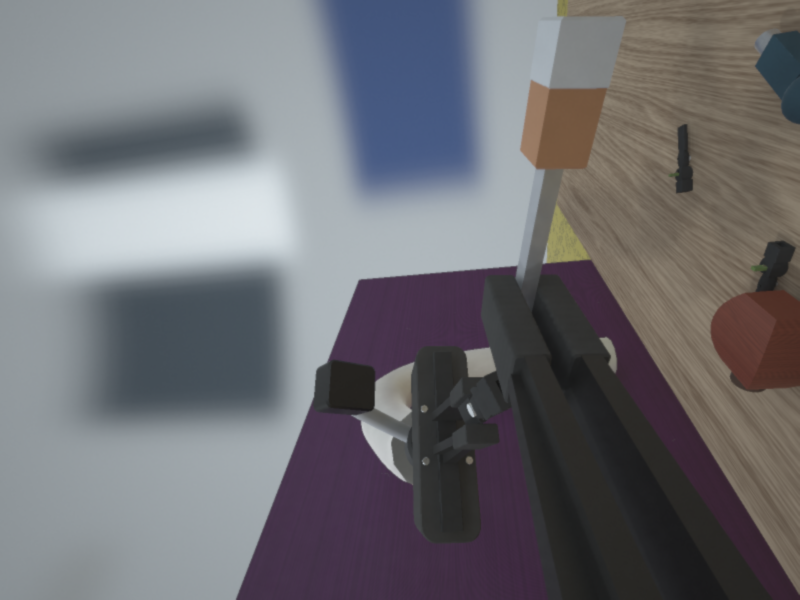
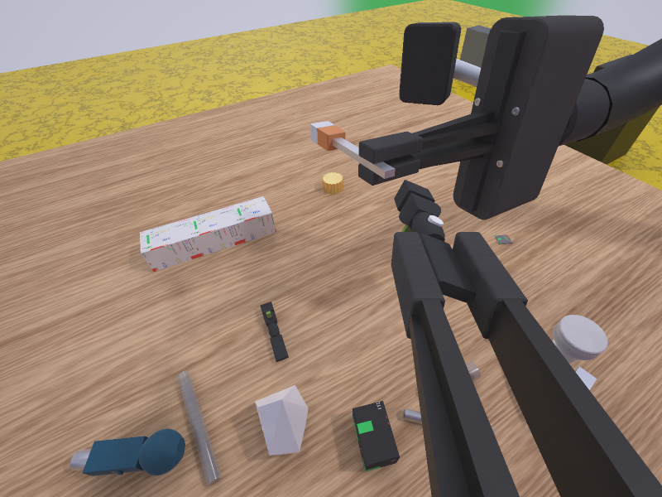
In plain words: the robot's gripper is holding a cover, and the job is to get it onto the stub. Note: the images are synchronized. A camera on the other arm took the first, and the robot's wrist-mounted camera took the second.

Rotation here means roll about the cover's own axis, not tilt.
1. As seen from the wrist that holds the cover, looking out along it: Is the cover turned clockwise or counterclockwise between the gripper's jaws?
clockwise
